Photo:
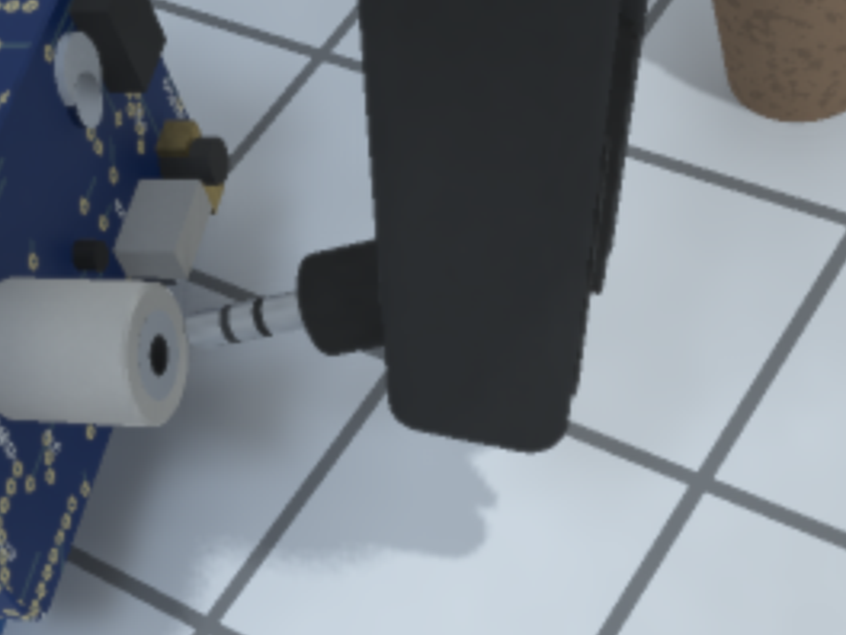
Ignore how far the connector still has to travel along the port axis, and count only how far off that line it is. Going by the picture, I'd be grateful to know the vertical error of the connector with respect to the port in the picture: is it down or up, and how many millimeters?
Up, 2.2 mm

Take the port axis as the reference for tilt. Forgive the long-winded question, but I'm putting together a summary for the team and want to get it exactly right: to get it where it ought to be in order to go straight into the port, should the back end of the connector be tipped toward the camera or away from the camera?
Away

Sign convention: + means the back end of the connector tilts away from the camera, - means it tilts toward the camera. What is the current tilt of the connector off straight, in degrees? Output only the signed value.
-9

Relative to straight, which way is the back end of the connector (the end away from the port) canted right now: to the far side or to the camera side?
Camera side

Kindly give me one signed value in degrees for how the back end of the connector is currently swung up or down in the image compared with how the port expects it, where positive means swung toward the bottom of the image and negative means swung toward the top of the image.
-12°

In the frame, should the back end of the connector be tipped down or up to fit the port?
down

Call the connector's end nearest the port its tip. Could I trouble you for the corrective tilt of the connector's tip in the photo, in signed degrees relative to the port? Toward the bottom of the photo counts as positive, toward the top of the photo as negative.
-12°
